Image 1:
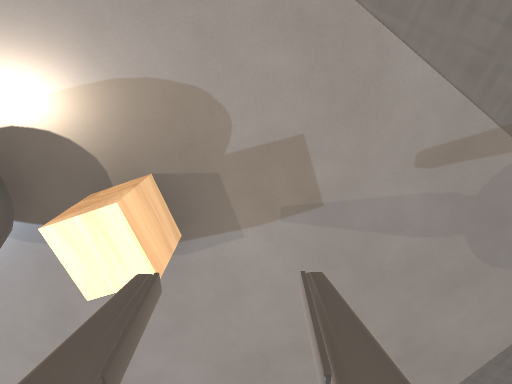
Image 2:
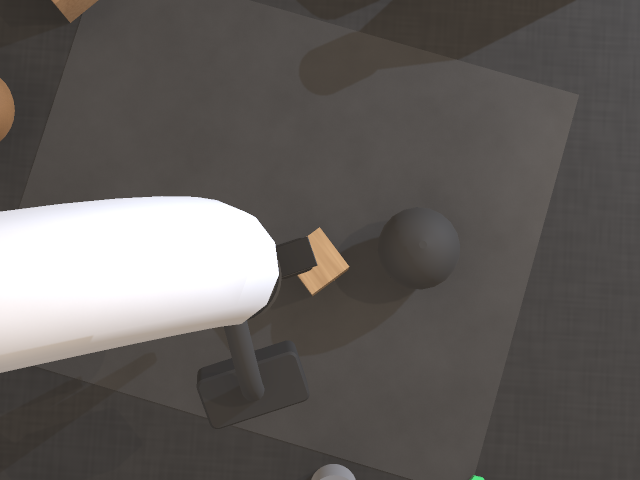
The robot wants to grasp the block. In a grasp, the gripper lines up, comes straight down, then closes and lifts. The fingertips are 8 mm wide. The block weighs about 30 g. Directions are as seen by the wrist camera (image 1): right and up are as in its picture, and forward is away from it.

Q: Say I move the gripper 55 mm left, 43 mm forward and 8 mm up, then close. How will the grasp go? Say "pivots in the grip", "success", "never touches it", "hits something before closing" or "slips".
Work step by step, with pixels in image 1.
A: Open fingertips: (80, 237) and (176, 236)
Their height above the table: 13 mm
Way in: clear.
The fingers overlap it by 25 mm from their tips.
Width at the pads: 38 mm
Once gripped, the pads press on it about 15° from head-on.
Weight: about 30 g
Center of mass: (121, 232), 6 mm horizontally from the middle of where it's gripped
The pads can hold that.
Answer: success
